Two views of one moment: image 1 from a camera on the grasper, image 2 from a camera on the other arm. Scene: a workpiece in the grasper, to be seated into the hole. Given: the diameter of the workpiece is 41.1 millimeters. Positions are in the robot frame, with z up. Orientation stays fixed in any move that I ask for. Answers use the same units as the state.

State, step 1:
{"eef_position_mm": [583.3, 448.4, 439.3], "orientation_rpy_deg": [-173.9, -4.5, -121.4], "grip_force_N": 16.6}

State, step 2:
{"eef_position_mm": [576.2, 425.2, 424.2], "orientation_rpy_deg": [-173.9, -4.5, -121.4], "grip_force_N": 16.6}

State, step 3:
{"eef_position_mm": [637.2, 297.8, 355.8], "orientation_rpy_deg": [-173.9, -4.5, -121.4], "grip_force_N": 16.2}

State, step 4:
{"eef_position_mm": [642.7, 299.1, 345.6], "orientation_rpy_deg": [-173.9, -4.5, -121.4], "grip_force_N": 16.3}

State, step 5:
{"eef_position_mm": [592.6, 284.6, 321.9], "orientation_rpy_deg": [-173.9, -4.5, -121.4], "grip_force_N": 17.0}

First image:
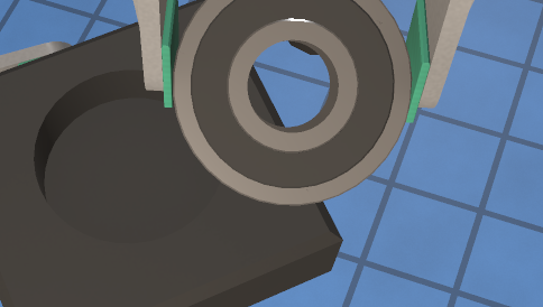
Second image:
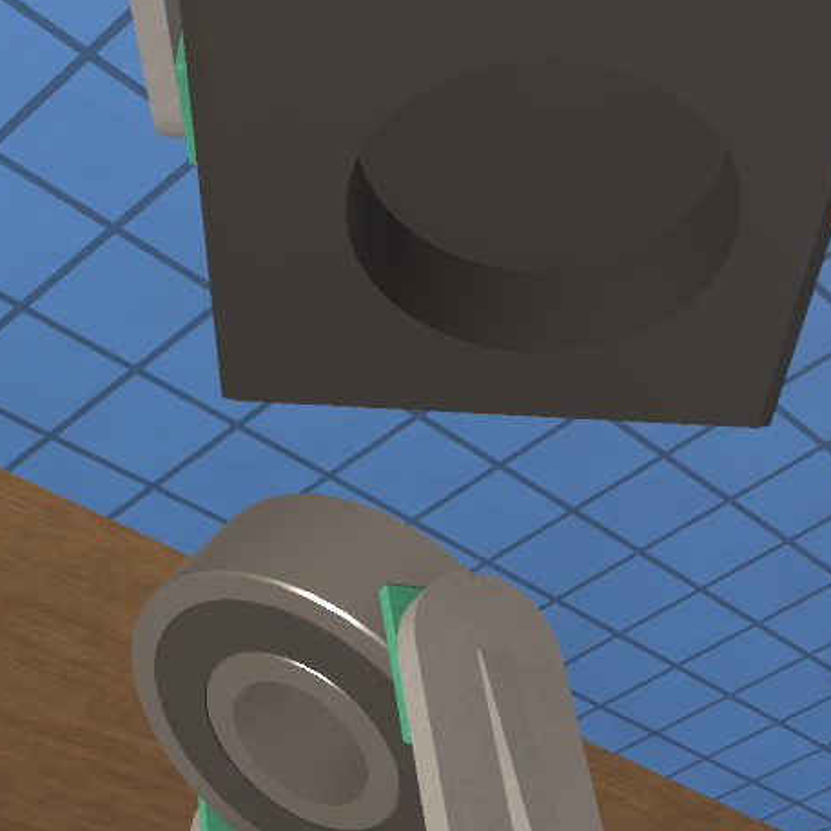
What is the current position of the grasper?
[592.6, 284.6, 321.9]

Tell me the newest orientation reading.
[-173.9, -4.5, -121.4]
